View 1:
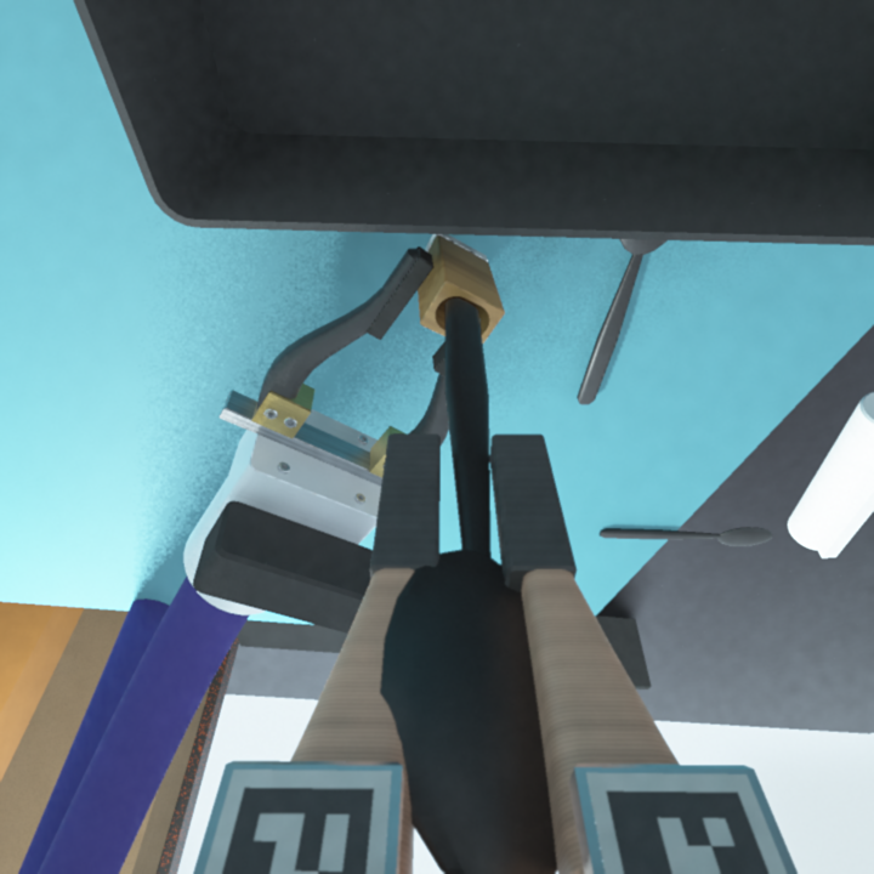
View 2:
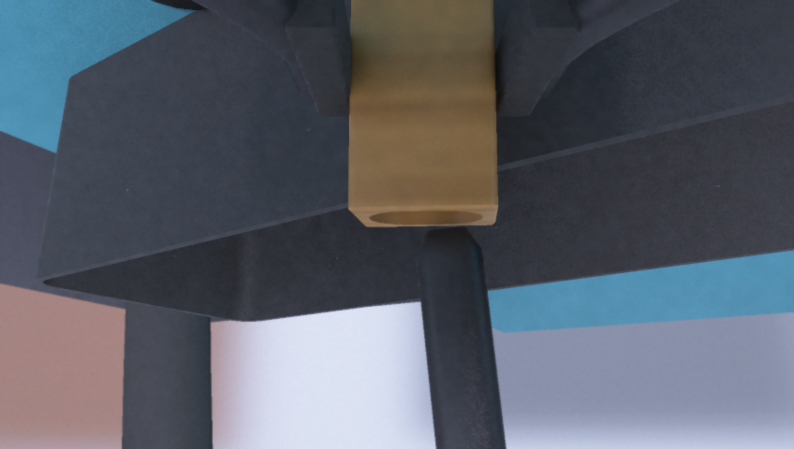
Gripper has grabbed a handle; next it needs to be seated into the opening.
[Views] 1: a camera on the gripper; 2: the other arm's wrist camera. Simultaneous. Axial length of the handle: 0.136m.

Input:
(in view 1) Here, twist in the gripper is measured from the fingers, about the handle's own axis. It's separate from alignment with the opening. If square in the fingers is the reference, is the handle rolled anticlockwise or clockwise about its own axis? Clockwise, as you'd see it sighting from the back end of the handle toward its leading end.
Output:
clockwise
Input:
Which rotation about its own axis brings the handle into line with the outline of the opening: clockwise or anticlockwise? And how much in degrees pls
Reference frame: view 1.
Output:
4 degrees clockwise
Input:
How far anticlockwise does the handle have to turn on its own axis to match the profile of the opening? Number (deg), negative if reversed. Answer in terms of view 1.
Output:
-4
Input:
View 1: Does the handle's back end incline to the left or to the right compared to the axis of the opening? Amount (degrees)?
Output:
3 degrees left
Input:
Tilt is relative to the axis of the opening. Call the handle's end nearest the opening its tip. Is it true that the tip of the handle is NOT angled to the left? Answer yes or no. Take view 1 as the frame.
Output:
yes
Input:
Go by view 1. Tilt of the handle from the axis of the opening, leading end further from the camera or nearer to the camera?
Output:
further
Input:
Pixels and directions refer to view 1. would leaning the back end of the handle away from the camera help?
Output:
yes
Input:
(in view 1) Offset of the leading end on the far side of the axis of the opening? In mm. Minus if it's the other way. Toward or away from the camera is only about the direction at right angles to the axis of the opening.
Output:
-5.1
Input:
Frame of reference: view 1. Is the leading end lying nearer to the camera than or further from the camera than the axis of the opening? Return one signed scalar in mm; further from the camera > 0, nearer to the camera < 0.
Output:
-5.1
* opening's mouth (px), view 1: (462, 318)
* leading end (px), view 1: (461, 305)
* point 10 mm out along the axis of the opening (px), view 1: (465, 335)
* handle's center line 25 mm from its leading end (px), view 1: (464, 345)
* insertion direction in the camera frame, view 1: [-0.06, -0.67, 0.74]
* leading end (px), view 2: (446, 229)
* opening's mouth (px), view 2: (425, 218)
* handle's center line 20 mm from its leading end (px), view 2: (460, 355)
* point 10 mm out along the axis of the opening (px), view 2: (426, 282)
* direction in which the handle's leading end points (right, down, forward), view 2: [-0.10, -0.98, 0.15]
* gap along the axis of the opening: 1.2 mm
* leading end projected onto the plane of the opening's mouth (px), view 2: (446, 222)
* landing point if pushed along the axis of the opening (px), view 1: (461, 303)
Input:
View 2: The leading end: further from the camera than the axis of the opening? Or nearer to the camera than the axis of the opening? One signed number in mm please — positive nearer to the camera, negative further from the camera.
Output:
-3.9
